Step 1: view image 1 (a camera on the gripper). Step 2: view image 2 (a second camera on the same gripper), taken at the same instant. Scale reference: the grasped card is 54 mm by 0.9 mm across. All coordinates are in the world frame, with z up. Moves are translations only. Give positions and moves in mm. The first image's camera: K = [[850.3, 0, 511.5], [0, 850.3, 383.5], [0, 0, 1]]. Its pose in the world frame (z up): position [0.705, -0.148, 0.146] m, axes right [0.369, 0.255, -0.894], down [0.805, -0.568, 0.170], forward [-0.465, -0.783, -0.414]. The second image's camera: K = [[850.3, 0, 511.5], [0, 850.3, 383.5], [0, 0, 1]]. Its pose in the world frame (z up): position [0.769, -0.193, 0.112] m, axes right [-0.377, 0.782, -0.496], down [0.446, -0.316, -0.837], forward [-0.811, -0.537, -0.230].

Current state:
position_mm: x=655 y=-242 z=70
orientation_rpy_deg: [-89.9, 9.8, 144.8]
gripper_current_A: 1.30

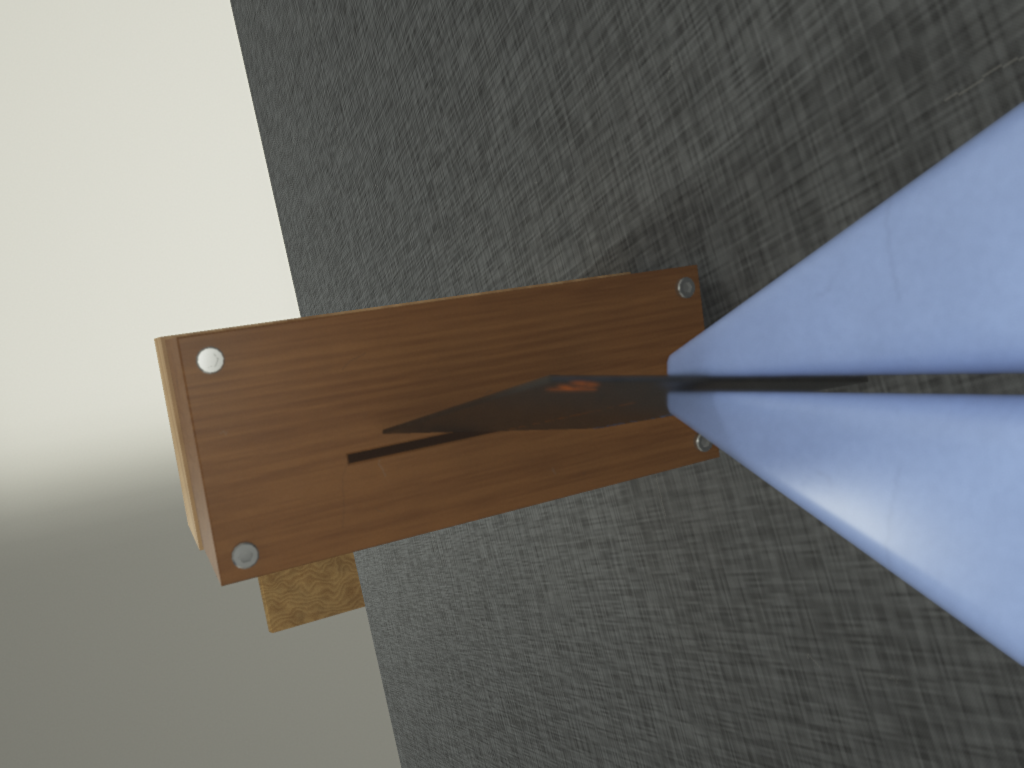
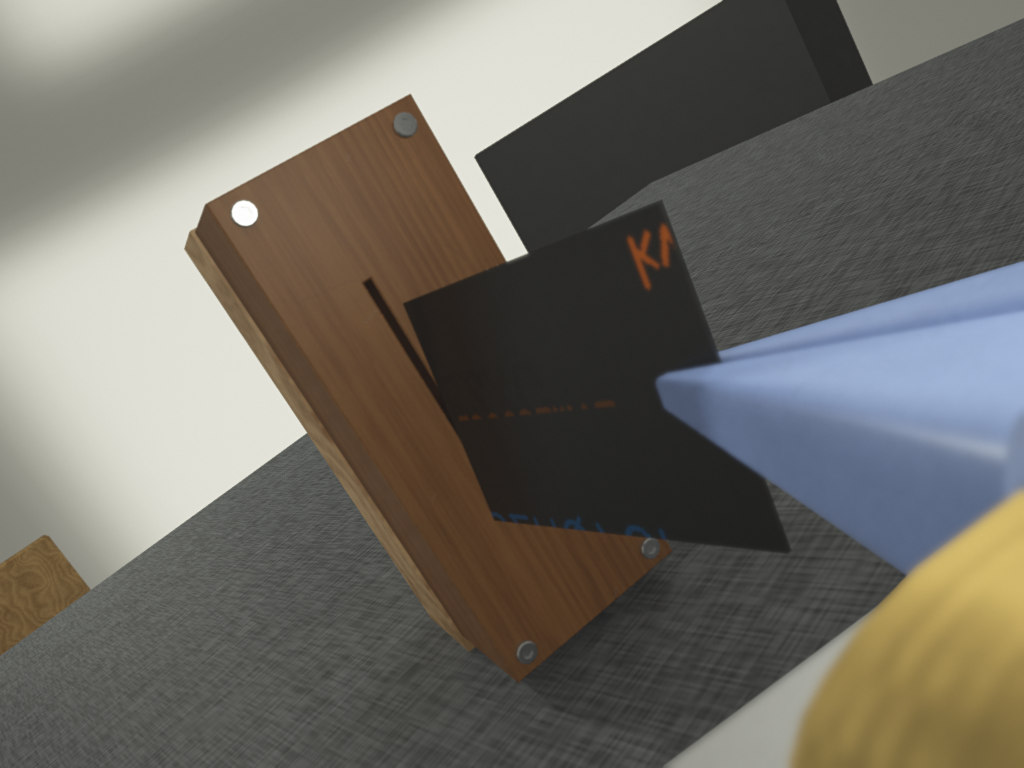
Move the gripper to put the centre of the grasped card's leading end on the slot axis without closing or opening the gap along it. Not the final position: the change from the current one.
x=0 y=0 z=7

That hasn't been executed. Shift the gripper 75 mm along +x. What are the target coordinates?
x=730 y=-242 z=70
